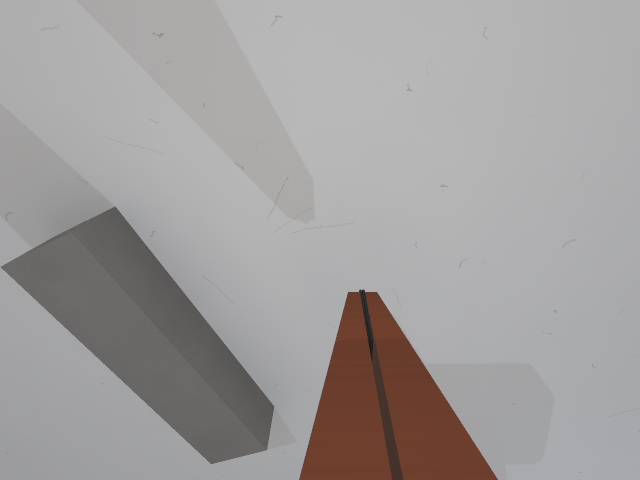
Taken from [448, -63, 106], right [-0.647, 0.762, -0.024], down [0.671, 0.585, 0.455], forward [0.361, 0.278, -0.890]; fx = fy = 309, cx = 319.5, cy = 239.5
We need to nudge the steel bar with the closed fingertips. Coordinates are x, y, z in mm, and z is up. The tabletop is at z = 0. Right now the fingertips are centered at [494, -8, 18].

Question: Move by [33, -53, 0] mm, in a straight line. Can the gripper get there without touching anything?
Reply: Yes.
